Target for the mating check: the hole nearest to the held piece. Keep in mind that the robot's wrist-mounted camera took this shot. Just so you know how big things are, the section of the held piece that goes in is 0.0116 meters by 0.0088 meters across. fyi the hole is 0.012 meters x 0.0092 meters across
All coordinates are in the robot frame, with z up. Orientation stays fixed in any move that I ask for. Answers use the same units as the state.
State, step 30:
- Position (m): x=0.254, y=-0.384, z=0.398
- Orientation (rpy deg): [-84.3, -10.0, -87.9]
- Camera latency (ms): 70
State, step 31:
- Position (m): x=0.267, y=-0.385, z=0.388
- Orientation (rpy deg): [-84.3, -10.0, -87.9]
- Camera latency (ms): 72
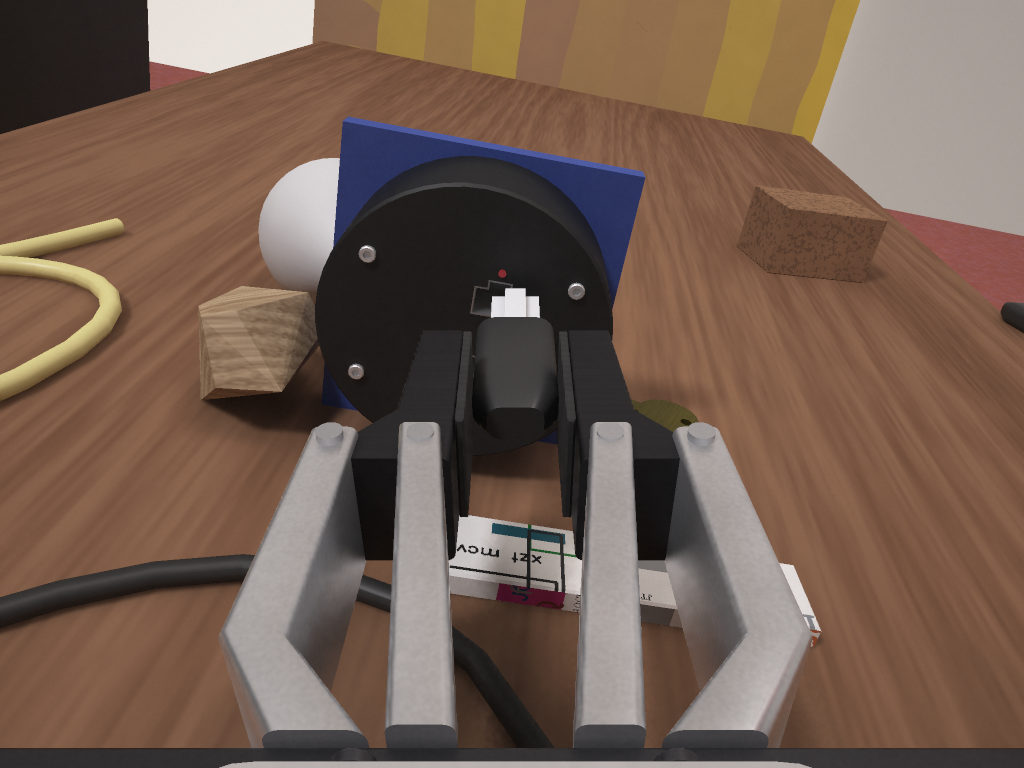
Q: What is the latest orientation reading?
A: [-84.3, -10.0, -87.9]
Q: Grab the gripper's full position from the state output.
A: x=0.267, y=-0.385, z=0.388
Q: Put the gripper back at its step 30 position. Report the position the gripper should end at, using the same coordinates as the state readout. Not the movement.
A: x=0.254, y=-0.384, z=0.398
